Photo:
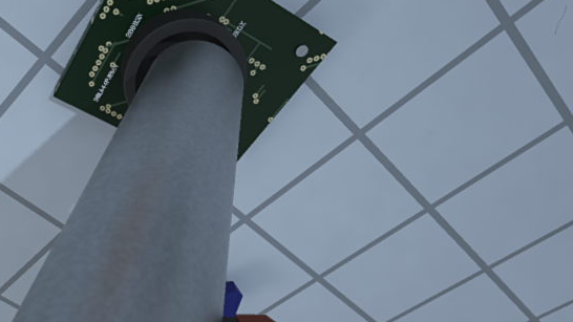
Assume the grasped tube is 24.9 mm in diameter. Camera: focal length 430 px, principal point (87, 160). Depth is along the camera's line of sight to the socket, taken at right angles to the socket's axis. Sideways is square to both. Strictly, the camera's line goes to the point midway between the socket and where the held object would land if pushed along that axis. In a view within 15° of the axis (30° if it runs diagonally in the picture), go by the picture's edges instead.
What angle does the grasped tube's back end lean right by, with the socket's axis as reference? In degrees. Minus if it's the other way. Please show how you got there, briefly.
Tip at (193, 86)
50 mm back along its center line: (156, 204)
If it were straight, that would be at (258, 199)
The difference has a component of 91.0 px left
At about 6.01 px/mm, that's 91.0 / 6.01 = 15.1 mm
Its back end leans asin(15.1 / 50) = 18° that way, so its tip points right
Answer: -18
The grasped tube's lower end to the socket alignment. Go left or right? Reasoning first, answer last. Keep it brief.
Tip at (193, 86), socket at (185, 81)
Gap along the axis ≈ 5.7 mm
Pushed straight in, it lands at (189, 78)
Its miss has a component of 4.9 px right
Scale that way ≈ 3.78 px/mm
Offset = 4.9 / 3.78 = 1.3 mm
Answer: left
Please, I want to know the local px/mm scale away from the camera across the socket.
3.3
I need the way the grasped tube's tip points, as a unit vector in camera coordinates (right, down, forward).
[0.32, -0.54, 0.78]
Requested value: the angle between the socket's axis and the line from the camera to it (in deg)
24°
